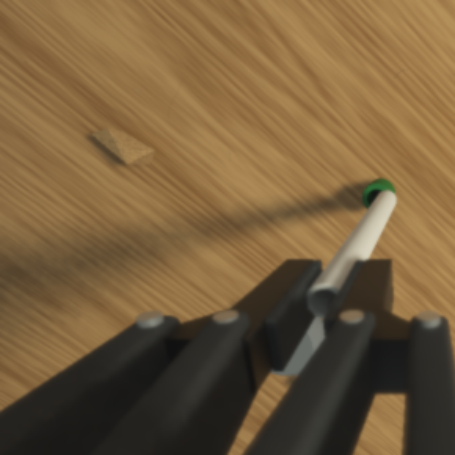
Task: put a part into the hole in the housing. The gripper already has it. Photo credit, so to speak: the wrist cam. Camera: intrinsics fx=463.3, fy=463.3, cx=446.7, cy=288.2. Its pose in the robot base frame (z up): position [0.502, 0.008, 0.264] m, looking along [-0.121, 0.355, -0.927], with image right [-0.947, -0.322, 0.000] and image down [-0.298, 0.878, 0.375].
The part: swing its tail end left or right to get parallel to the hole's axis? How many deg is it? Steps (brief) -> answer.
Leading end at [387, 200]
50 mm back along its center line: [372, 223]
If it were straight, that would be at [372, 223]
The difference has a component of 0.0 px left
At about 2.4 px/mm, that's 0.0 / 2.4 = 0.0 mm
Its tail end leans asin(0.0 / 50) = 0° that way
Final answer: 0°
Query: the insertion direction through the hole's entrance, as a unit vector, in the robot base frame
[0.00, 0.00, -1.00]
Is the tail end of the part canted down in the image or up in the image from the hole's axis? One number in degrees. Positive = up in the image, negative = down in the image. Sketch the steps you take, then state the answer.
Leading end at [387, 200]
50 mm back along its center line: [372, 223]
If it were straight, that would be at [372, 223]
The difference has a component of 0.0 px down in the image
At about 2.36 px/mm, that's 0.0 / 2.36 = 0.0 mm
Its tail end leans asin(0.0 / 50) = 0° that way
Final answer: 0
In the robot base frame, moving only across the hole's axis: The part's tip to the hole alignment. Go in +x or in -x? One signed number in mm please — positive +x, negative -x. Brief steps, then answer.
Move right ≈ -6.2 mm, along [-0.95, -0.32, 0.00]
Move down in the image ≈ 0.5 mm, along [-0.32, 0.95, 0.00]
x: -6.2 × -0.95 + 0.5 × -0.32 = 5.7 mm
Final answer: 5.7
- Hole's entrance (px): [376, 198]
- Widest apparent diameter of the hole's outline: 20 px
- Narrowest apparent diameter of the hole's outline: 19 px
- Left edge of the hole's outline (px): [366, 198]
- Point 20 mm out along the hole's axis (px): [370, 206]
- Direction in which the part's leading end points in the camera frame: [0.00, -0.38, 0.93]
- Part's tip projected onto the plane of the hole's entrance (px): [388, 197]
